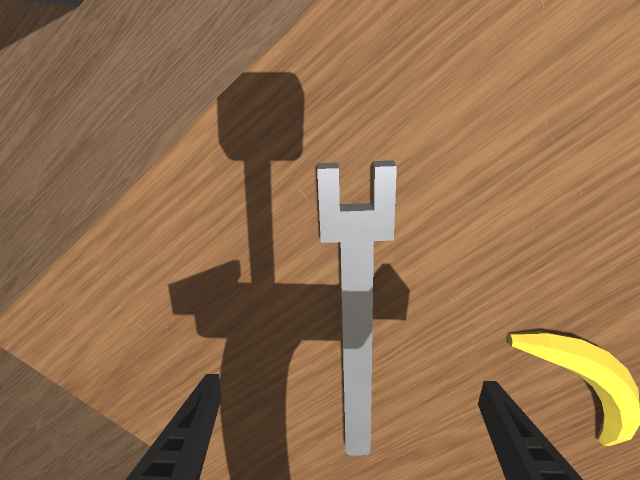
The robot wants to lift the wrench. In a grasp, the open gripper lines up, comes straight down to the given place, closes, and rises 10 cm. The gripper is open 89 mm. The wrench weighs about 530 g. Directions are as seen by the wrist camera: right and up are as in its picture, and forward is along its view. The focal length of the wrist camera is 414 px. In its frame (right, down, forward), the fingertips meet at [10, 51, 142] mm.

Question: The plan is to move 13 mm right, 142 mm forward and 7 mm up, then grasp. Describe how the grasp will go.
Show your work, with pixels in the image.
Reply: Open fingertips: [288, 302] and [419, 305]
Their height above the table: 5 mm
Way in: clear.
The fingers overlap it by 7 mm from their tips.
Width at the pads: 21 mm
Once gripped, the pads press on it head-on.
Weight: about 530 g
Center of mass: [357, 319], 13 mm horizontally from the middle of where it's gripped
The pads can hold that.
Answer: It's held firmly, and lifts cleanly.
